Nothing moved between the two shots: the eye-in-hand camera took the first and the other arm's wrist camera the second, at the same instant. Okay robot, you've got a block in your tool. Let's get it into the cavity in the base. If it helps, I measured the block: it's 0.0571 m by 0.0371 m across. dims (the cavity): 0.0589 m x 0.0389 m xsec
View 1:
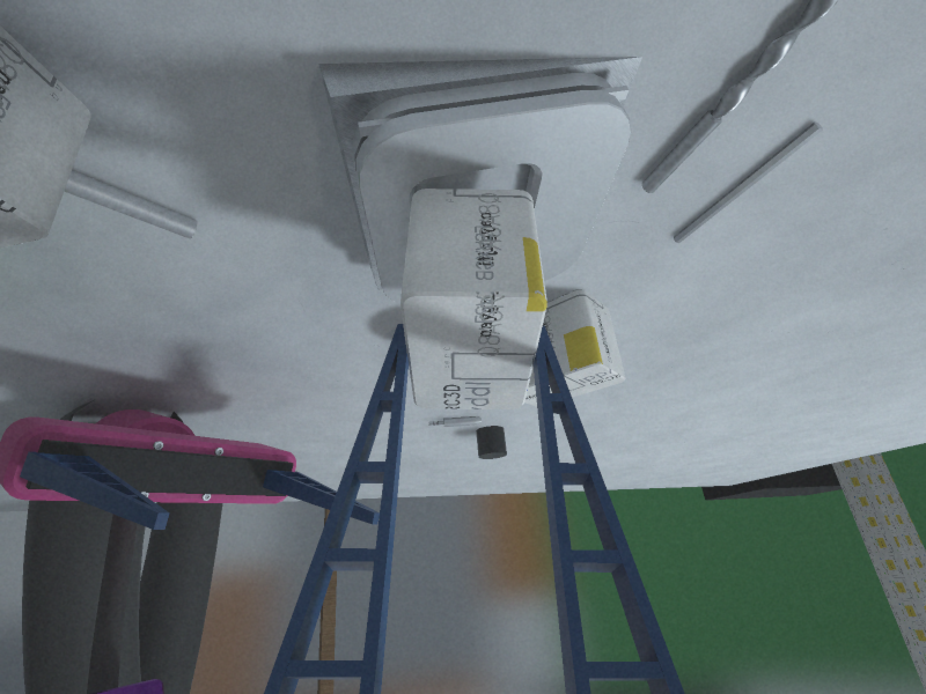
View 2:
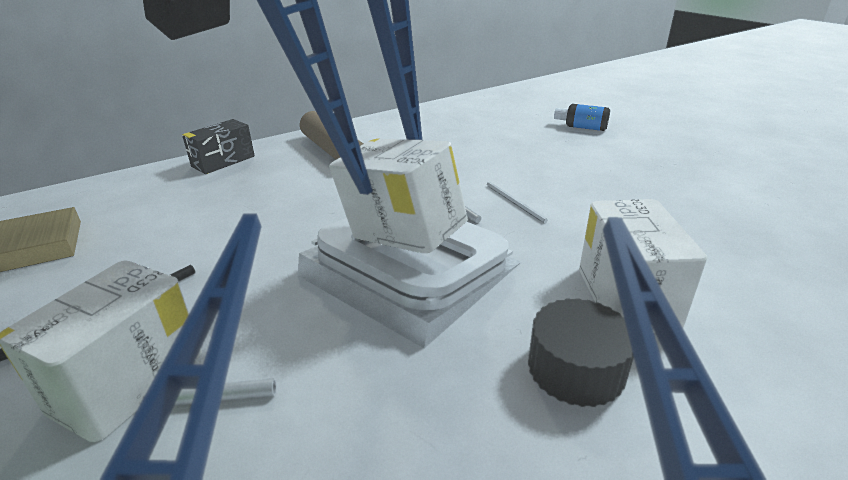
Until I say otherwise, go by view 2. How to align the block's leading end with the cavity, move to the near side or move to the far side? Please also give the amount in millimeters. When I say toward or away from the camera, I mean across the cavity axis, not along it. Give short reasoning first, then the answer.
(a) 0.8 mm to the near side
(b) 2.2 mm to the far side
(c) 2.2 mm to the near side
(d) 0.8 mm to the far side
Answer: View 2: leading end at (409, 228), cavity at (413, 243)
View 1: leading end at (470, 259), cavity at (472, 237)
Let g be the gap along the axis, d the offset away from view 2's camera, and s the offset to the right in view 2
s ≈ -2.7 mm
In view 2 it looks 7.6 mm out along the axis: 0.9 g + 0.44 d = 7.6
In view 1 it looks -3.1 mm across the axis (right is positive): 0.91 d + 0.42 s = -3.1
Solving: g = 9.5 mm, d = -2.2 mm
Final answer: b

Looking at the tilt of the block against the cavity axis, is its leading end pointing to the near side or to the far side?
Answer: Far side

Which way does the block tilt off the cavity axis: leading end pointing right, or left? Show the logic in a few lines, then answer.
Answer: Leading end at (409, 228)
30 mm back along its center line: (395, 178)
If it were straight, that would be at (413, 176)
The difference has a component of 18.0 px left
At about 1.94 px/mm, that's 18.0 / 1.94 = 9.3 mm
Its rear end leans asin(9.3 / 30) = 18° that way, so its leading end points right
Final answer: Right
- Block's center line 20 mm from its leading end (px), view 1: (470, 301)
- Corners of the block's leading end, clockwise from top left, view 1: (413, 189), (531, 190), (513, 312), (423, 311)
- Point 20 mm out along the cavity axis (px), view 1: (487, 283)
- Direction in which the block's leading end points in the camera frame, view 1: [0.00, -0.80, 0.60]
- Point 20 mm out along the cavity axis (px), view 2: (415, 210)
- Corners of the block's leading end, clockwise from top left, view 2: (352, 237), (393, 207), (469, 219), (428, 254)
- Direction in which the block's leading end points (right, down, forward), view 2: [0.23, 0.85, 0.48]
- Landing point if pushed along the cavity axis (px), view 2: (408, 244)
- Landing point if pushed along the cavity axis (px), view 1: (463, 237)

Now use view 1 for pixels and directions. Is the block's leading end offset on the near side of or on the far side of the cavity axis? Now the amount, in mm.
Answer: Near side, 1.6 mm

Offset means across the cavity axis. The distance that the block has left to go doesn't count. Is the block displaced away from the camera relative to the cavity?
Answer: No
